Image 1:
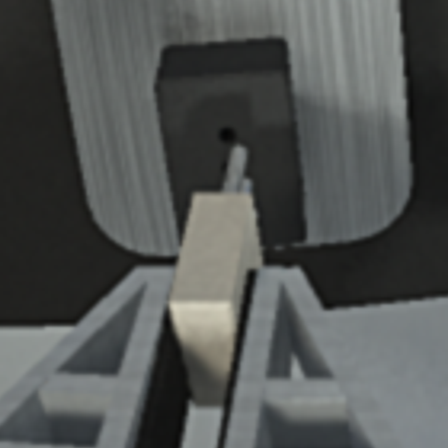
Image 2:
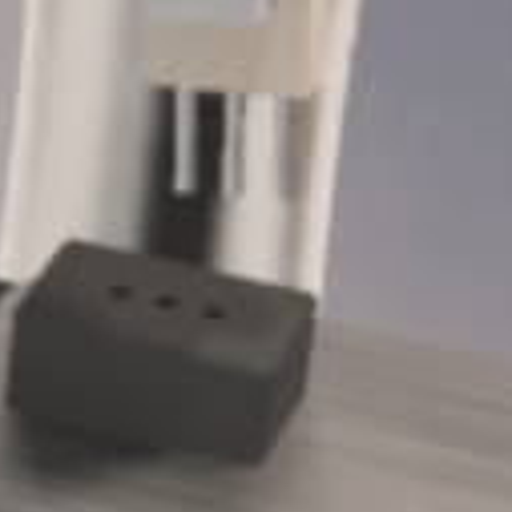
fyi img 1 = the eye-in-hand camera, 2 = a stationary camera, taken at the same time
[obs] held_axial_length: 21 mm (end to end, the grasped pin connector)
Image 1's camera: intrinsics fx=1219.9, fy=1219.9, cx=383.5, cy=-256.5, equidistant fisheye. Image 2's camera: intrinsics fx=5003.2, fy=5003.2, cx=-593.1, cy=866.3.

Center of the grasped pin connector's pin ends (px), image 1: (244, 184)
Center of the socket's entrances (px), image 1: (232, 167)
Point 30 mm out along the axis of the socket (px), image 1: (224, 360)
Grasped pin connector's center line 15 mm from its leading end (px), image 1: (222, 302)
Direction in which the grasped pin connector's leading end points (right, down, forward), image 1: [0.02, -0.31, 0.95]
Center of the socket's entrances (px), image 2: (166, 301)
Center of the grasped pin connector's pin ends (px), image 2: (233, 193)
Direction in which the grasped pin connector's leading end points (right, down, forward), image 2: [0.05, 0.89, 0.45]
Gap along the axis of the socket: 10.8 mm
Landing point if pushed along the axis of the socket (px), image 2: (216, 326)
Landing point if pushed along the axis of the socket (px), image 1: (246, 126)

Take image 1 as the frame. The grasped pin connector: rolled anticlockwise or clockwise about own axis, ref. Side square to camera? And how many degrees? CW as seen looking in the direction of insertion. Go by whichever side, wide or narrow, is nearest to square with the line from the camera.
15 deg anticlockwise

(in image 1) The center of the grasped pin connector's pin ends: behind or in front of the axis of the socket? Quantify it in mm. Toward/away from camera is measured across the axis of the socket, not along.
4.6 mm in front

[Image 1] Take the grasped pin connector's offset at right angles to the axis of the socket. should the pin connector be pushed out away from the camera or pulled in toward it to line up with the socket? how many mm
pushed out away from the camera, 4.6 mm

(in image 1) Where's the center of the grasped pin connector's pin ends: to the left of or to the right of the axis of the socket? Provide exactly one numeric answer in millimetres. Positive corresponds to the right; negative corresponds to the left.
1.2

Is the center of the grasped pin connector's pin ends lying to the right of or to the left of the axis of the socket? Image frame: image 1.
Right

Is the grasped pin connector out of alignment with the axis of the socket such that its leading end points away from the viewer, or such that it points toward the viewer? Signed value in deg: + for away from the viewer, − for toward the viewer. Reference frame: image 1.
-8

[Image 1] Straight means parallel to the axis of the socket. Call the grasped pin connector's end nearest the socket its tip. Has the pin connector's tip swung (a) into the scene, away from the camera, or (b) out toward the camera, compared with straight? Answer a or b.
b

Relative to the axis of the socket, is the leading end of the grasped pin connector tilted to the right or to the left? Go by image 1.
Right

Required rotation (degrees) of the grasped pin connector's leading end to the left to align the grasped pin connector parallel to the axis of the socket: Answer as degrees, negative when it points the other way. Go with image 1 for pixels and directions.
6

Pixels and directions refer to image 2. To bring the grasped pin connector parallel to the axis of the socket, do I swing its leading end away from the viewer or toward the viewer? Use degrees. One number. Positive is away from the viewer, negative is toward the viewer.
9

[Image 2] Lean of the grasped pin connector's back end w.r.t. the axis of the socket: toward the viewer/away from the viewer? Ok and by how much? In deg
9 deg away
